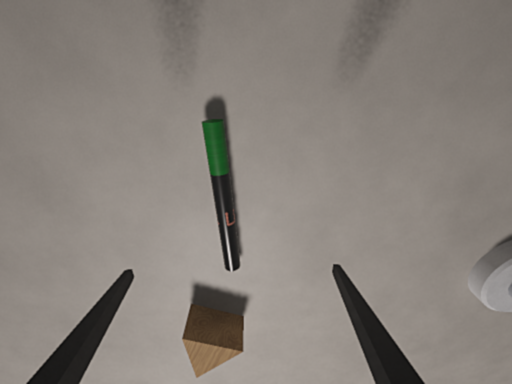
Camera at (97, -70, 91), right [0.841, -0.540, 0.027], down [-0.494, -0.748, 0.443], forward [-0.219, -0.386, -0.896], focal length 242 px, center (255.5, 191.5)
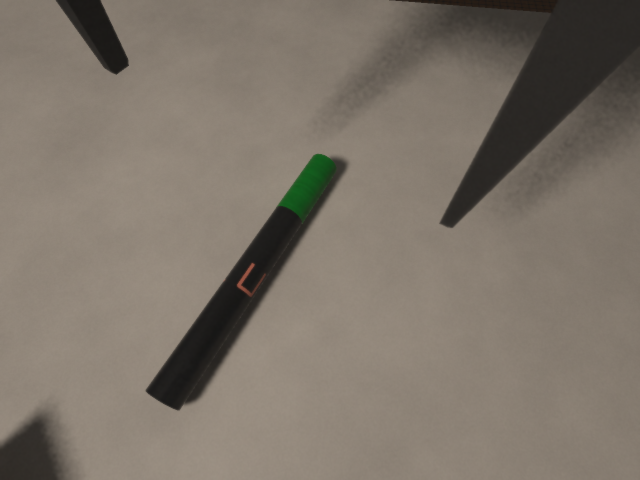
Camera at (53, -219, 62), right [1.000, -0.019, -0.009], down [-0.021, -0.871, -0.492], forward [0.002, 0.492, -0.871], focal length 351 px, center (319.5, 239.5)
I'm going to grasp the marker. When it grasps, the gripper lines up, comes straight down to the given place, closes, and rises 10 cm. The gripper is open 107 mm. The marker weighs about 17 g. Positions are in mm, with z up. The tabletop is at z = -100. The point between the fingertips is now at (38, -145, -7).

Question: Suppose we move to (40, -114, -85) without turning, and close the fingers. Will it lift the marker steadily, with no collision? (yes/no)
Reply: no

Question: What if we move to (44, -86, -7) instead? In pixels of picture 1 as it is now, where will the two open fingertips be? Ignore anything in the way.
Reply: (44, 182) and (290, 178)

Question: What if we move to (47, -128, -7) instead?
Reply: (122, 243) and (335, 238)

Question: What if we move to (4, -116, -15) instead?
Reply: (55, 254) and (250, 249)

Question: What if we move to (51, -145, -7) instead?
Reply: (152, 261) and (355, 256)

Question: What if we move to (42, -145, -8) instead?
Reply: (139, 269) and (339, 264)

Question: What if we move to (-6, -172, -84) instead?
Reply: (157, 248) and (275, 245)

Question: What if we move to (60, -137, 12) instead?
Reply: (139, 272) and (385, 266)
